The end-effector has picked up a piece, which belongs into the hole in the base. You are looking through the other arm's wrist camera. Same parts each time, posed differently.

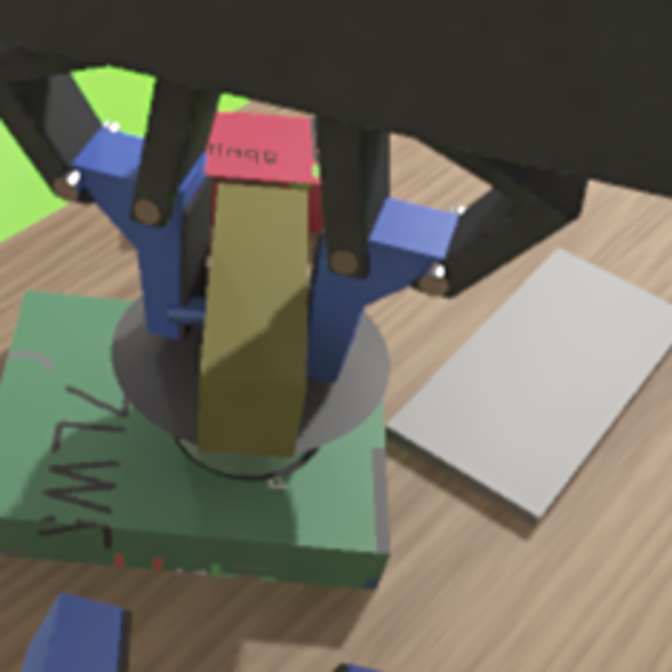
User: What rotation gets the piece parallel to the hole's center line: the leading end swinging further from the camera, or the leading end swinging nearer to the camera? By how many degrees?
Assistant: Further, 1°
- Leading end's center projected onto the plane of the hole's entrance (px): [243, 432]
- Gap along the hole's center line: 2 mm

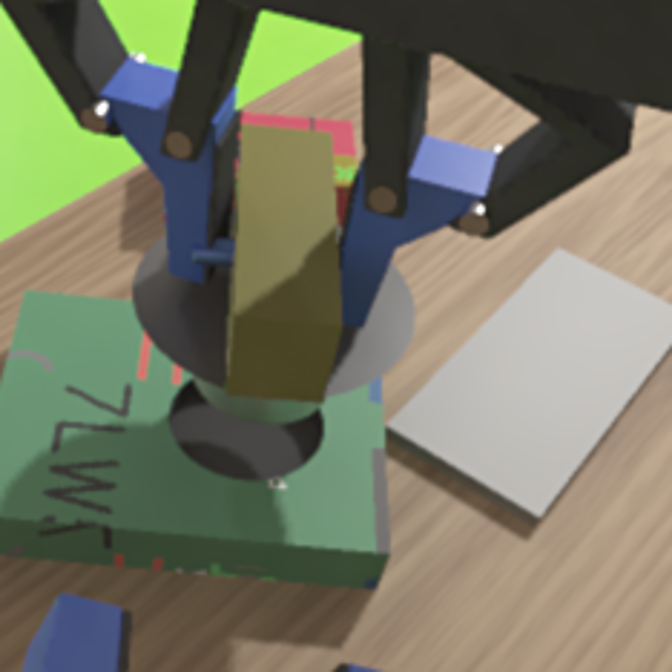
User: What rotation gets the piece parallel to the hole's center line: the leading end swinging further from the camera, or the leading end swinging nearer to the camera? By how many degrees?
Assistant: 0°
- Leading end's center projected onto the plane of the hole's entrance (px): [256, 411]
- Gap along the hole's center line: 11 mm

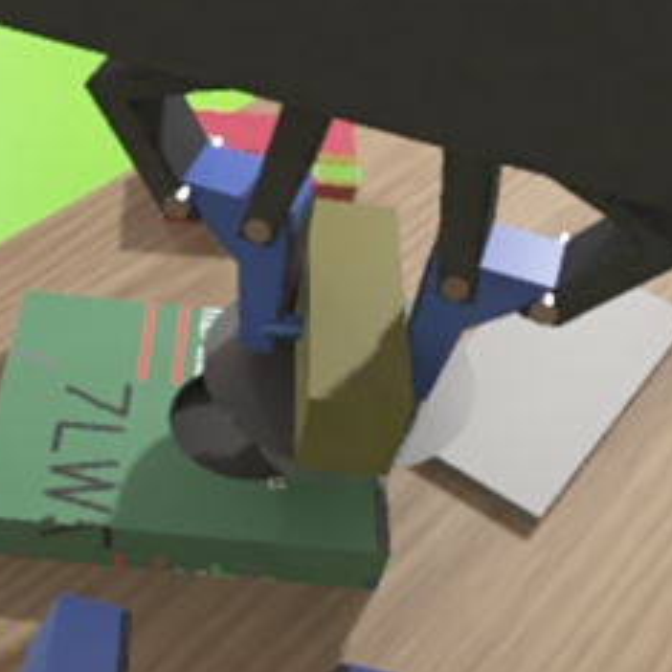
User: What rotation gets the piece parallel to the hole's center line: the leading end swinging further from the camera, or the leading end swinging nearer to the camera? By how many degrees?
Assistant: 0°
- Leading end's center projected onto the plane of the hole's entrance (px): [322, 438]
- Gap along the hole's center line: 0 mm

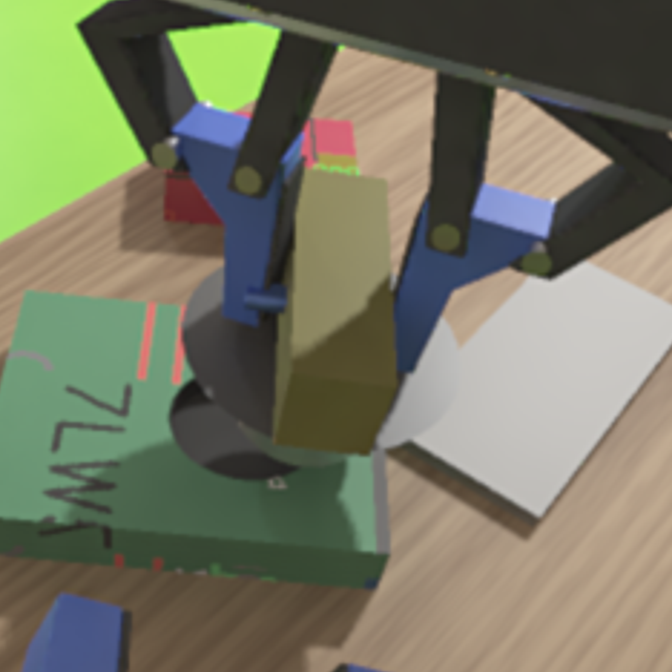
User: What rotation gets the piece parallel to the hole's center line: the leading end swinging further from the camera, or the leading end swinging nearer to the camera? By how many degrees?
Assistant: Nearer, 1°
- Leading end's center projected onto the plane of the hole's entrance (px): [298, 434]
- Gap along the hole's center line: 7 mm

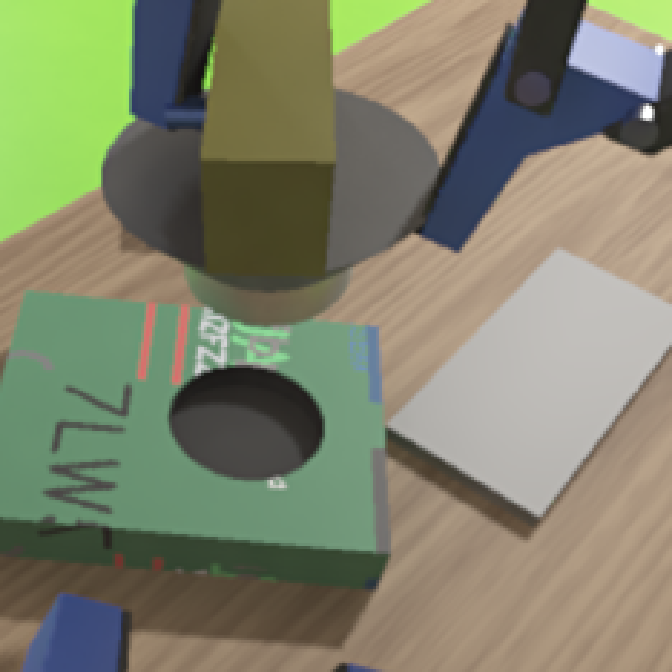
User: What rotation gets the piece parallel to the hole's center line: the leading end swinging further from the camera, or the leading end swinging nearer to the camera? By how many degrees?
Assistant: Further, 1°
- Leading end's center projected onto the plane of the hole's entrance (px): [243, 437]
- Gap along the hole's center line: 44 mm
